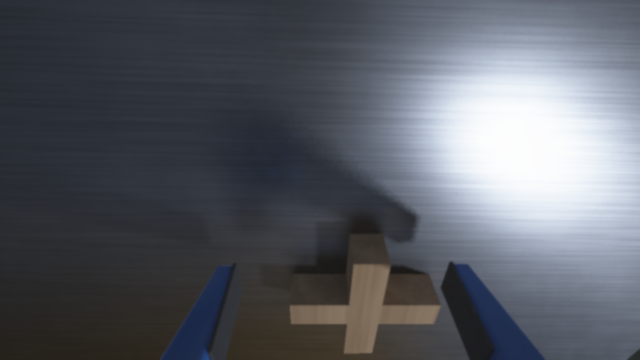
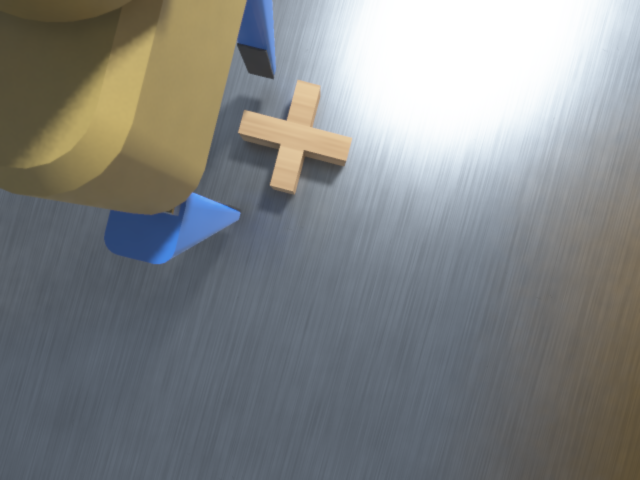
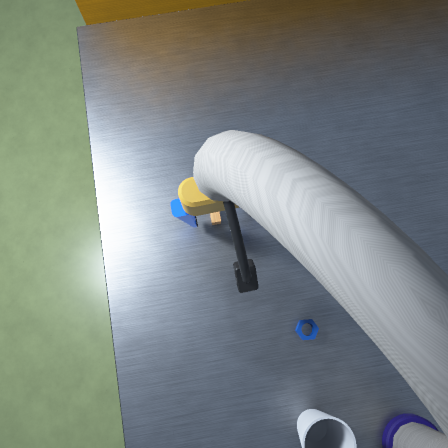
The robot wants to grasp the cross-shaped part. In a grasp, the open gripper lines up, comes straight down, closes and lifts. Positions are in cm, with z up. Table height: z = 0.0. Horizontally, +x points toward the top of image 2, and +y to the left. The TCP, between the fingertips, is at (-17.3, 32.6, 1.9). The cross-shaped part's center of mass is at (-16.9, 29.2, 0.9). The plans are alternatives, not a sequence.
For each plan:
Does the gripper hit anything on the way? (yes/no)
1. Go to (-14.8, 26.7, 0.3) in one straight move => yes
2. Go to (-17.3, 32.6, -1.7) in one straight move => yes
